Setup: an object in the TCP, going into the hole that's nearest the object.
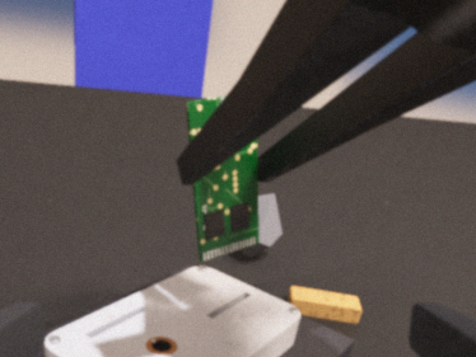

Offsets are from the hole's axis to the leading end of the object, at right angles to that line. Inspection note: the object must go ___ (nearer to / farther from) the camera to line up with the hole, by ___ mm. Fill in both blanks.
Farther from, 4.8 mm
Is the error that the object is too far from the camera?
No
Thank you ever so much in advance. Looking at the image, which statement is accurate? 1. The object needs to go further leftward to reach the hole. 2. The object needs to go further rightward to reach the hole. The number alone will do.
2
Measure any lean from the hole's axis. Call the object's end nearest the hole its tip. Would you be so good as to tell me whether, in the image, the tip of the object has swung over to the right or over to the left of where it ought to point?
It has swung 12° over to the right.
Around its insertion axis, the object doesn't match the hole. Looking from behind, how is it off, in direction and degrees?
Clockwise by 20°
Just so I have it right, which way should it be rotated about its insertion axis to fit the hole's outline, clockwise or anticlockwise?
Anticlockwise
